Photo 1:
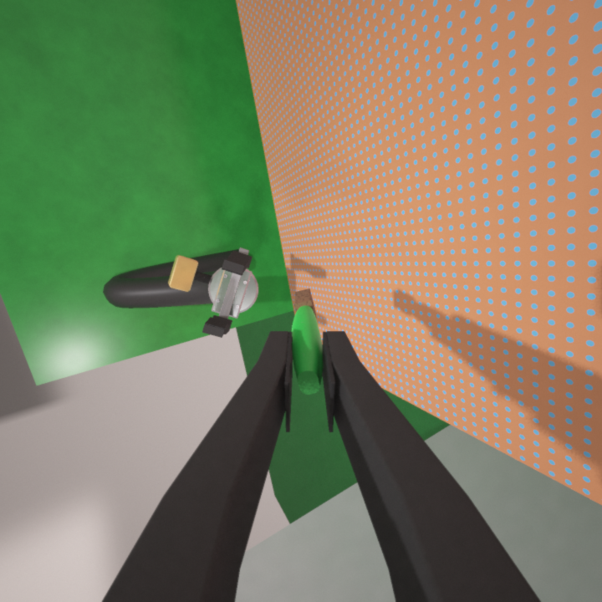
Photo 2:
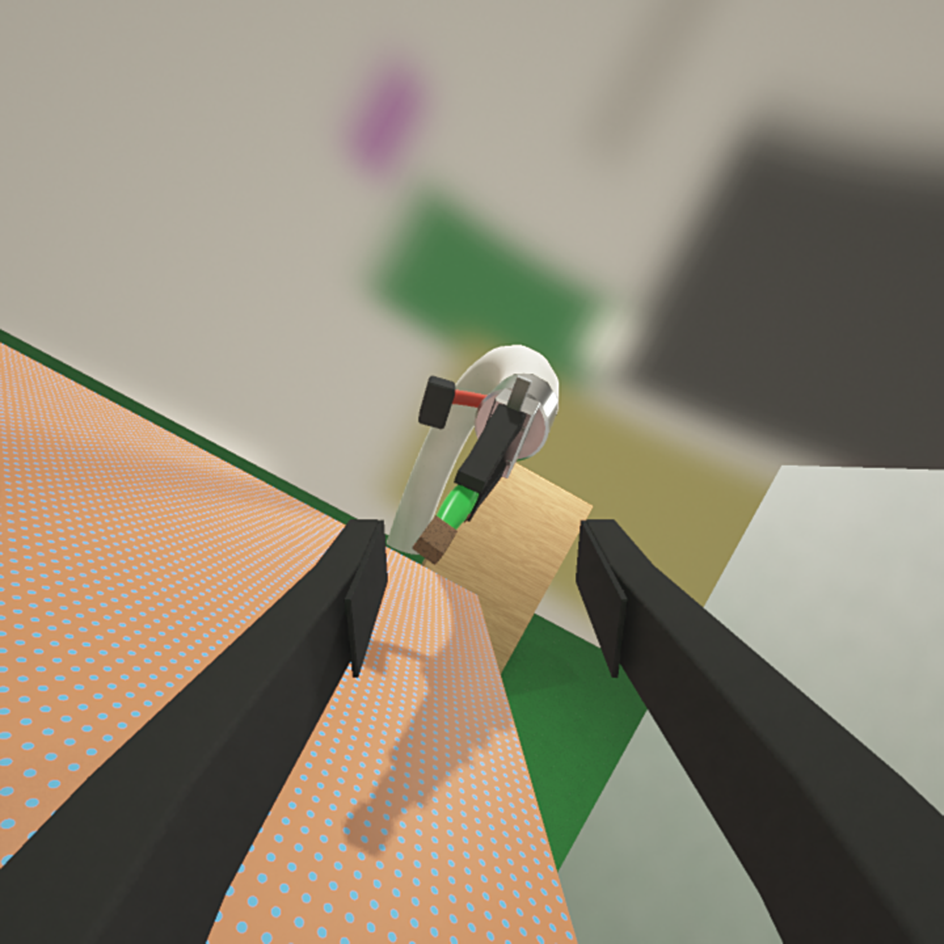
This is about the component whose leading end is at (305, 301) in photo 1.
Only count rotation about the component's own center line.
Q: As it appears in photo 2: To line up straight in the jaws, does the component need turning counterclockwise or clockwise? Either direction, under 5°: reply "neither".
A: Counterclockwise
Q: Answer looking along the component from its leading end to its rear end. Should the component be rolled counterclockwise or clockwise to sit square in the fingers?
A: Counterclockwise
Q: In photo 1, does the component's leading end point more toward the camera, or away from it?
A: Away
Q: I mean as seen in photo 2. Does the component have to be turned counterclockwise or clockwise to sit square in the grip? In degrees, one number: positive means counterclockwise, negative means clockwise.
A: 14
